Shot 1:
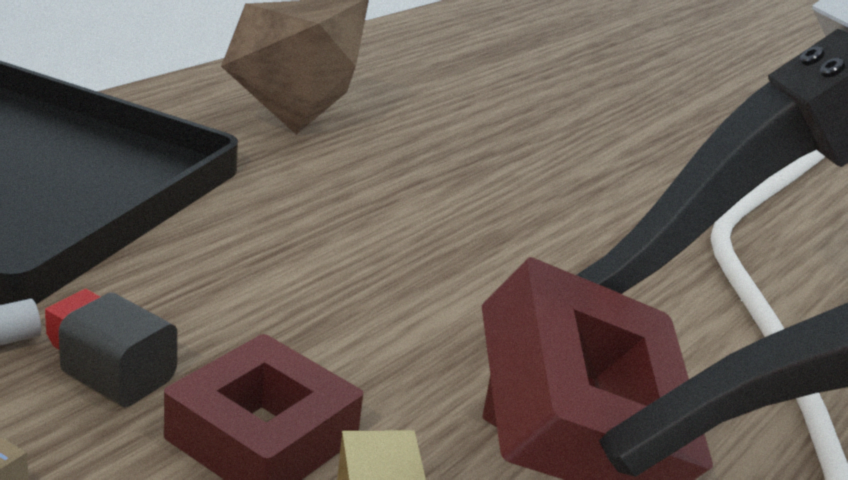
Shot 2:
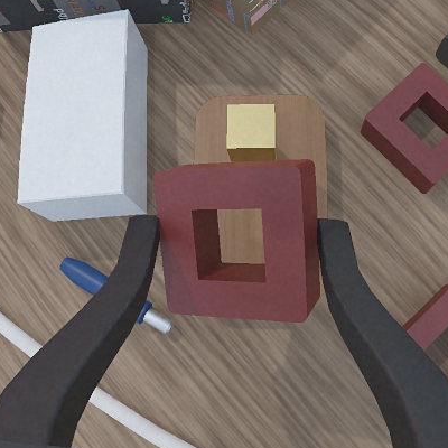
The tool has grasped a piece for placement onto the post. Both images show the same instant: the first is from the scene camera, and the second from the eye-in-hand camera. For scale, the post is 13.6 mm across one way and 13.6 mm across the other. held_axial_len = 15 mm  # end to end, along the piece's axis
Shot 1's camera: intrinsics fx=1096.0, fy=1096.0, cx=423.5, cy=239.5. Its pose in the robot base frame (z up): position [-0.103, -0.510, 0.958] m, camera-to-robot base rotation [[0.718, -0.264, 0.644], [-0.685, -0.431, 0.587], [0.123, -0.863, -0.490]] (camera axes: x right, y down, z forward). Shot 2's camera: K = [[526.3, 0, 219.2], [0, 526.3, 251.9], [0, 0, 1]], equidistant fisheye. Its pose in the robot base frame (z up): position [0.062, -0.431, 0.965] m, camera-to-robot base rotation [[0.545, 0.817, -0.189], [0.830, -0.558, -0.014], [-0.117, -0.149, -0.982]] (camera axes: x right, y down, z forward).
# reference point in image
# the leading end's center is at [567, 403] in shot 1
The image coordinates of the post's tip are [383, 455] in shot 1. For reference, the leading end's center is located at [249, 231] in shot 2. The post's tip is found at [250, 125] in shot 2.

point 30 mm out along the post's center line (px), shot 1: [401, 318]
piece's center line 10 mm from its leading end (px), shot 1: [601, 373]
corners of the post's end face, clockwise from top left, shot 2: [227, 104], [274, 103], [275, 147], [226, 148]
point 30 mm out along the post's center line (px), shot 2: [242, 77]
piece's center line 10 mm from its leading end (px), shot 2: [235, 241]
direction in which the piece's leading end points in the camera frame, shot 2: [0.38, -0.26, 0.89]
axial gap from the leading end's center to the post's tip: 11 mm
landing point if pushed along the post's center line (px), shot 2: [252, 239]
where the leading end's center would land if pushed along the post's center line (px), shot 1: [555, 451]

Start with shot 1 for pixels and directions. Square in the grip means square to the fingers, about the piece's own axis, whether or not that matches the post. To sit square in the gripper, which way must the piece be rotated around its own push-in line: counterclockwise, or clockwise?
It must be rotated clockwise, by 6 degrees.

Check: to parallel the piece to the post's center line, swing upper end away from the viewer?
yes

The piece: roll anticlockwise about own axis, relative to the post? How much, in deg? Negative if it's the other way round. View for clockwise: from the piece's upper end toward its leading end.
0

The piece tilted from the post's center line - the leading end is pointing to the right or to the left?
left

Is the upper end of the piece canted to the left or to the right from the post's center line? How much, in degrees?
right, 27 degrees

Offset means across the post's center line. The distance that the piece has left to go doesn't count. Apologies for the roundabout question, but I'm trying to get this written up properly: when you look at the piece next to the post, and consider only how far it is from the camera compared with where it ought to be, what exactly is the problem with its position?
It's too far from the camera

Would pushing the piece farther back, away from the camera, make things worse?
Yes

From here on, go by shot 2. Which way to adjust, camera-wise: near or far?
Far.
